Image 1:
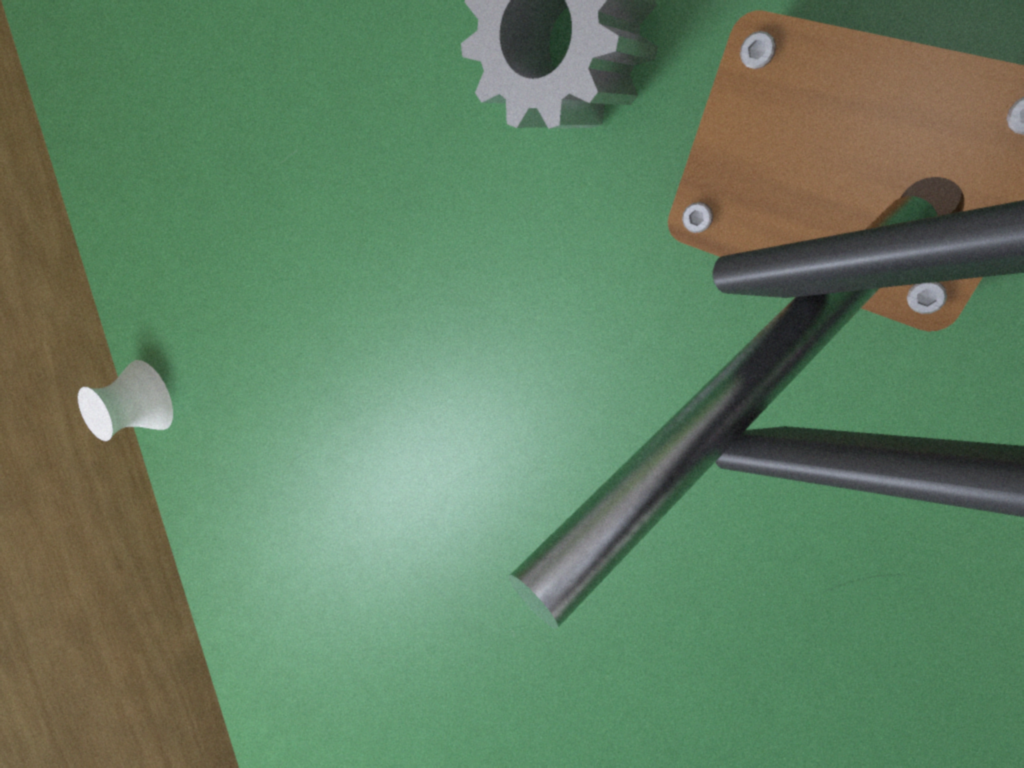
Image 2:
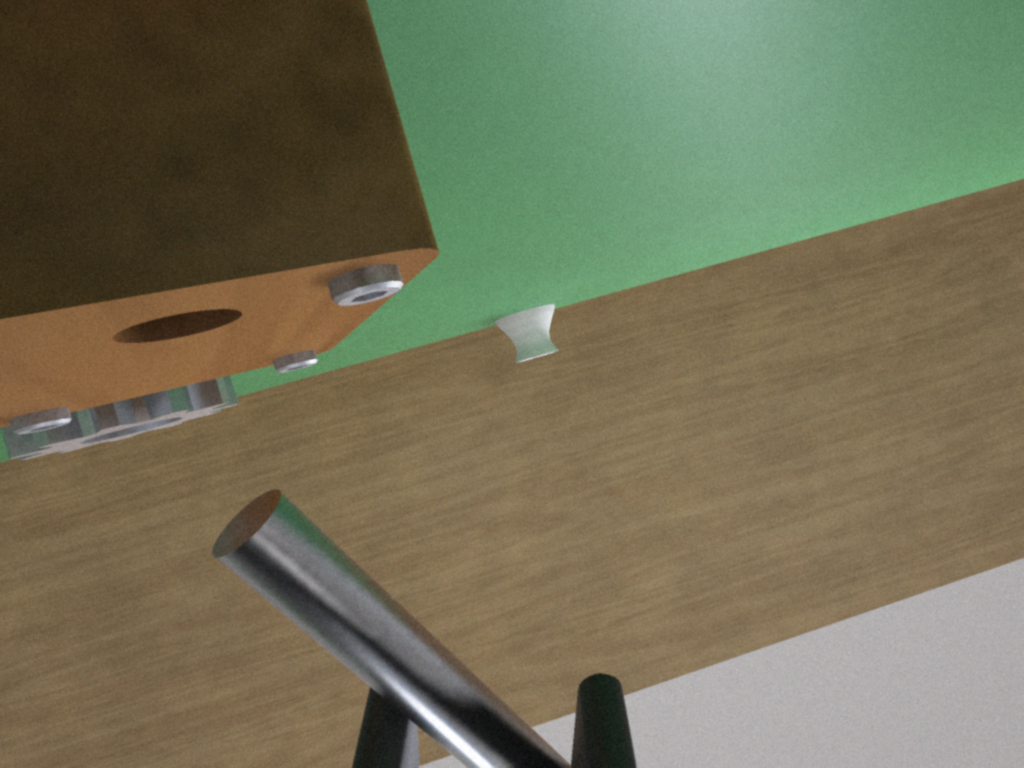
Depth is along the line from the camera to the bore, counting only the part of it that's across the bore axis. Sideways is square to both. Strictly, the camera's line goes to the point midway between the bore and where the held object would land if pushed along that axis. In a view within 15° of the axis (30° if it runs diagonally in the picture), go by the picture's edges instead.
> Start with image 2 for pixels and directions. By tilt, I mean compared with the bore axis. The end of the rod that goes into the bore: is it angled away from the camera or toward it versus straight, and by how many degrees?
Toward the camera, 15°
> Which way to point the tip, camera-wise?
Away from the camera.
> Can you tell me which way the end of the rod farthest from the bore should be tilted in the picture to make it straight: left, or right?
Left
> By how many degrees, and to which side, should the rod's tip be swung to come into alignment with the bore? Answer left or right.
28 degrees, right
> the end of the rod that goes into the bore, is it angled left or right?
left
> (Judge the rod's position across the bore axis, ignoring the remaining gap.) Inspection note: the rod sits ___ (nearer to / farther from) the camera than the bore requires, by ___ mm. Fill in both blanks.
Farther from, 2.0 mm
